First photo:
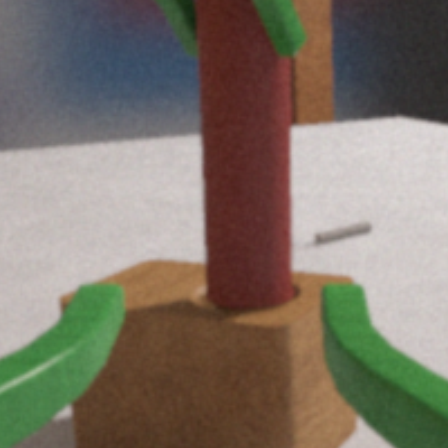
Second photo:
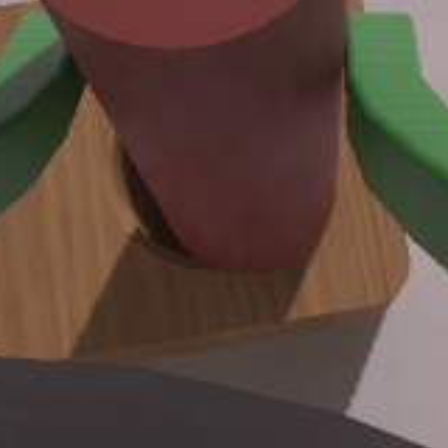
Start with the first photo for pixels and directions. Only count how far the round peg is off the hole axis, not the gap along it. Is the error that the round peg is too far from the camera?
No
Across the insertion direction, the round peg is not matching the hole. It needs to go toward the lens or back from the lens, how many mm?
Back from the lens, 7.3 mm.
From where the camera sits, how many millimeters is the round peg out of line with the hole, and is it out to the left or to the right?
1.2 mm, to the right
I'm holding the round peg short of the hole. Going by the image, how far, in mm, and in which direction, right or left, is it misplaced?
1.2 mm, right
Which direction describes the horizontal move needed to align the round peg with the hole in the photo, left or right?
Left
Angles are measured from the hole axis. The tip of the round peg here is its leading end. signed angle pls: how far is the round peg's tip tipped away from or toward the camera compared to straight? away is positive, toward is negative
-2°
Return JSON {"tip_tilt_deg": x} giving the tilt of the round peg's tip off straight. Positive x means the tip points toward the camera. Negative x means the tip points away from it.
{"tip_tilt_deg": 2}
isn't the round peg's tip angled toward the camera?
yes
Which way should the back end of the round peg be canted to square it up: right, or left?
It should be canted left.
